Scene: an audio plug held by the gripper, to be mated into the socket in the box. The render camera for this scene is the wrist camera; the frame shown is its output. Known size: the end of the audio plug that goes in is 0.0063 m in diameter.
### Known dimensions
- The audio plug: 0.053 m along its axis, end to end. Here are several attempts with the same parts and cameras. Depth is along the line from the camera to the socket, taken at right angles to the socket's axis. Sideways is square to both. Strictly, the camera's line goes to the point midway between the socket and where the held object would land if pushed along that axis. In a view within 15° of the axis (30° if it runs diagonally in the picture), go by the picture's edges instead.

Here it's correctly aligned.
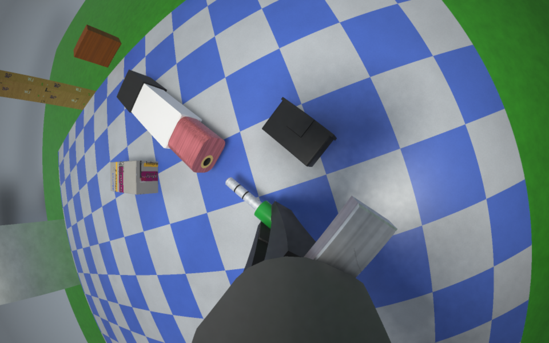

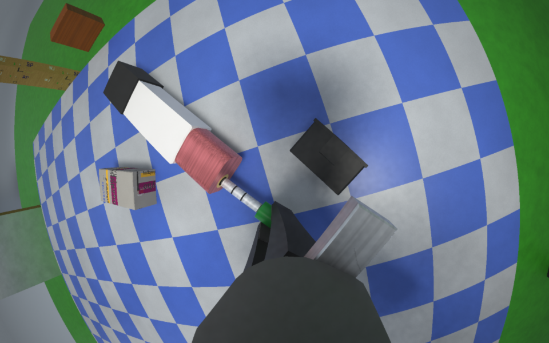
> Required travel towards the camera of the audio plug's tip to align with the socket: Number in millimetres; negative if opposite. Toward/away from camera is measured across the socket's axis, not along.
0.3
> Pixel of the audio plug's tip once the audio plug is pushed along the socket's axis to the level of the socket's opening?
(222, 181)

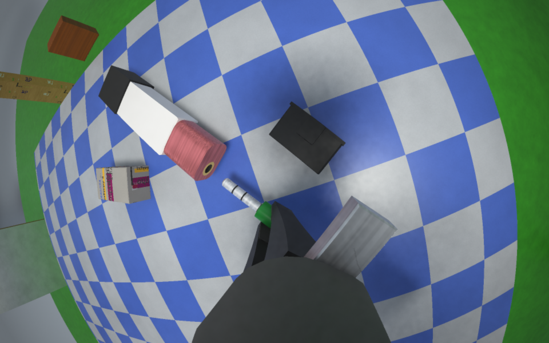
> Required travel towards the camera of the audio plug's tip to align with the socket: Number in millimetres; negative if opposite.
-0.2
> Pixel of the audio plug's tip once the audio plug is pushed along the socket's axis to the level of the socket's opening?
(208, 168)

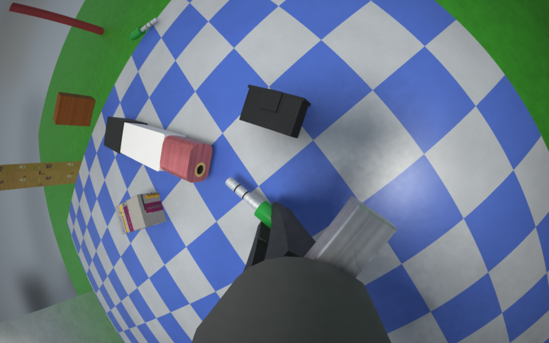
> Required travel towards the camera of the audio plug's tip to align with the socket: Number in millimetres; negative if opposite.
0.0
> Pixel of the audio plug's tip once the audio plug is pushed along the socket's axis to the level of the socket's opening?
(200, 169)

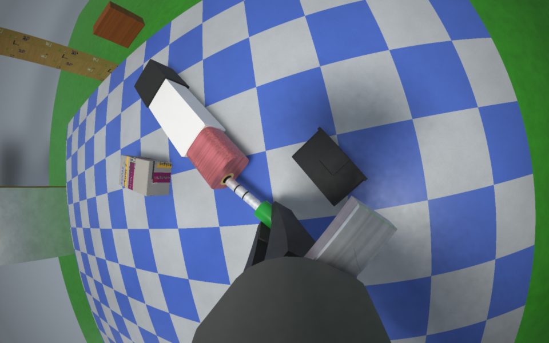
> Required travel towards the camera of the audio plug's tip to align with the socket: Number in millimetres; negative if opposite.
-0.1
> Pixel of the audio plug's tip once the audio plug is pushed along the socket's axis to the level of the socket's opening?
(227, 179)

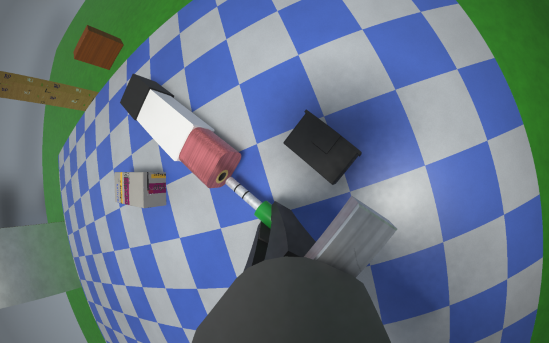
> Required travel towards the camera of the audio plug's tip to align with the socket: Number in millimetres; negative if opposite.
1.9
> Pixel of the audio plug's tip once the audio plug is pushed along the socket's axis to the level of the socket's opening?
(224, 176)

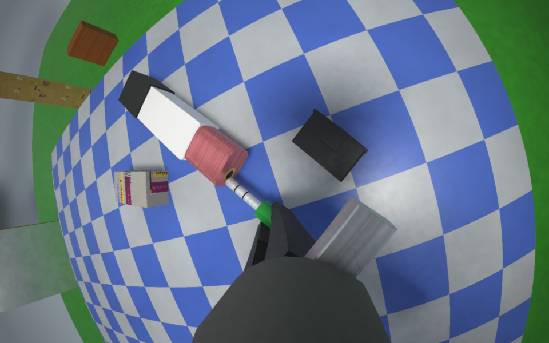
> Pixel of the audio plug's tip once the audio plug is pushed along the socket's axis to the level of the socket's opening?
(226, 179)

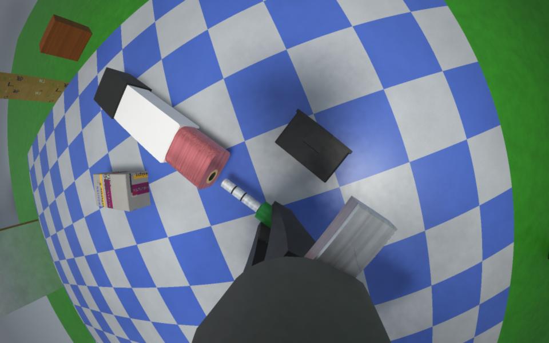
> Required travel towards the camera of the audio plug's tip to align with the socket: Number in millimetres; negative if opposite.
-0.8
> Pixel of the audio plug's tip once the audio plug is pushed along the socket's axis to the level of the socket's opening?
(213, 174)
